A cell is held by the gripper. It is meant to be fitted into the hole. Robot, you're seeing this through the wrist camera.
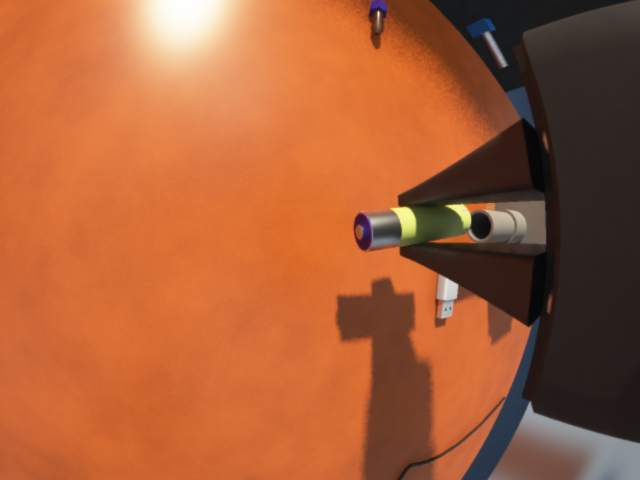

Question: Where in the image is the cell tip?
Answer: (459,219)

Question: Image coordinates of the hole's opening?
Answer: (479,226)

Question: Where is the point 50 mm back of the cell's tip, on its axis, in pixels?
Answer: (361,232)

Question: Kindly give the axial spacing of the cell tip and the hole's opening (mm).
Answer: 40 mm

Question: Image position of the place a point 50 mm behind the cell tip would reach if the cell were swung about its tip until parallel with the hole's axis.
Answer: (373,217)

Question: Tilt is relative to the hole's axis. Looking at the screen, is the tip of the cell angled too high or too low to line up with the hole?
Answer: Too high

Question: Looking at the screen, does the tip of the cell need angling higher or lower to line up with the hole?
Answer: Lower

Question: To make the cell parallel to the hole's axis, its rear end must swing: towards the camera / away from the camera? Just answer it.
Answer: Towards

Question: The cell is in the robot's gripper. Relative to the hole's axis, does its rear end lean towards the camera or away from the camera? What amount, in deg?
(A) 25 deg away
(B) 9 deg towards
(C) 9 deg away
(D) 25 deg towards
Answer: C

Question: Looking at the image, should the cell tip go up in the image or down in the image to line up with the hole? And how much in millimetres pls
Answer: Down, 3 mm

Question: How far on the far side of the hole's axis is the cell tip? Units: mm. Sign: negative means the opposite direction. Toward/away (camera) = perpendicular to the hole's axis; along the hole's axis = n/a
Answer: -12

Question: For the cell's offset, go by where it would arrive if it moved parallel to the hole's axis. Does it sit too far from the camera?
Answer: No.
